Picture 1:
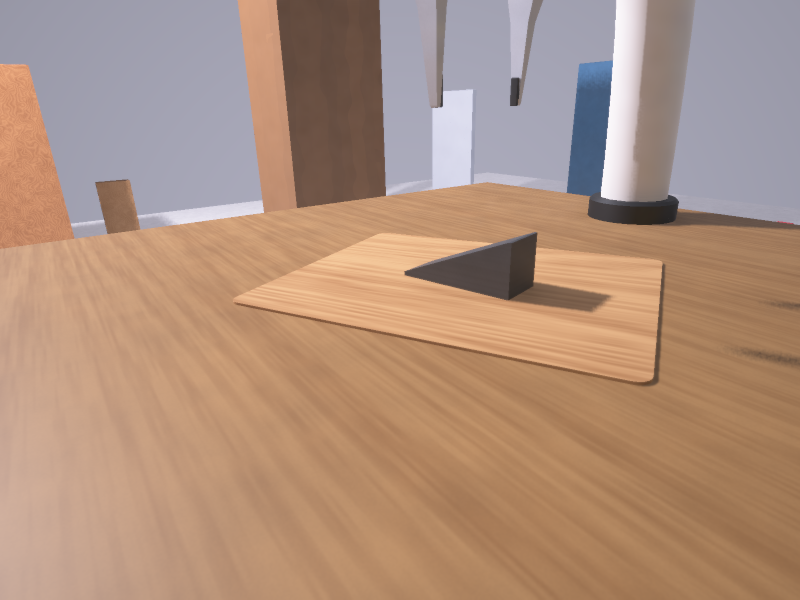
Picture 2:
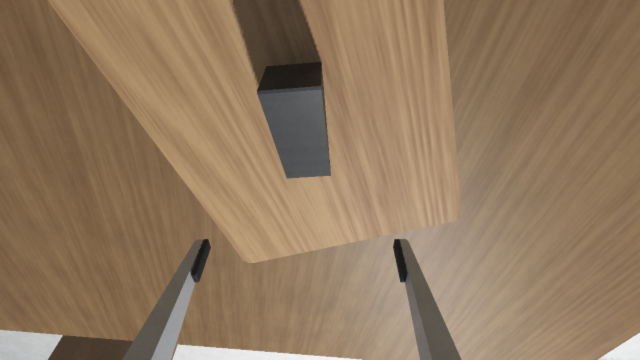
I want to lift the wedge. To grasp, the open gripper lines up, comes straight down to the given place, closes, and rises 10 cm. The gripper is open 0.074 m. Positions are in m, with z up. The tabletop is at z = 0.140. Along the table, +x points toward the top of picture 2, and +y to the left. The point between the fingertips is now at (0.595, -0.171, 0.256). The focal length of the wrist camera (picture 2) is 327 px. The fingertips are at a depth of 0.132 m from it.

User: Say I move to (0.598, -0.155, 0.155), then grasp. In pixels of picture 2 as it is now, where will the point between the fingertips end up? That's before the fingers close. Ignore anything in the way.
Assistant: (285, 117)

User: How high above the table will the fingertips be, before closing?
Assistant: 0.015 m

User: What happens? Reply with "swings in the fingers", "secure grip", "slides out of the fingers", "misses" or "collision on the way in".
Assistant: secure grip

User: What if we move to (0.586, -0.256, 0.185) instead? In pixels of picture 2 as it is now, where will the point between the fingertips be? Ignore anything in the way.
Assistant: (453, 160)

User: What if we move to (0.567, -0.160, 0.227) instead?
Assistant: (286, 236)
